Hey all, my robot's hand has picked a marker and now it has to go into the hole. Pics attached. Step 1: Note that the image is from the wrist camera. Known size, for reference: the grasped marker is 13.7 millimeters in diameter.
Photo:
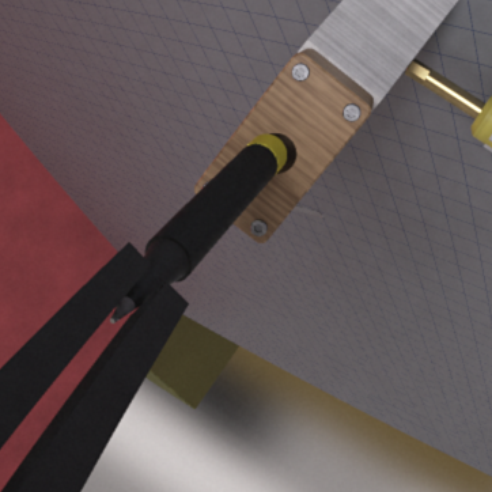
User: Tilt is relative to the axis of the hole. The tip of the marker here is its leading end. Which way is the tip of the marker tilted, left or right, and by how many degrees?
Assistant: Right, 11 degrees
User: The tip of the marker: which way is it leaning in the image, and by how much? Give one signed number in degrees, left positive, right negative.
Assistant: -11°
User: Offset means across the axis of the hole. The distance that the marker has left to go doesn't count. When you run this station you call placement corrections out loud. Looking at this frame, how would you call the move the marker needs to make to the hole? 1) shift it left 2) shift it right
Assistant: 2
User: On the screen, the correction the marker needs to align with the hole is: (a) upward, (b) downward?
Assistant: (b) downward
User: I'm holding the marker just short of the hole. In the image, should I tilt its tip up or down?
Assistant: Down
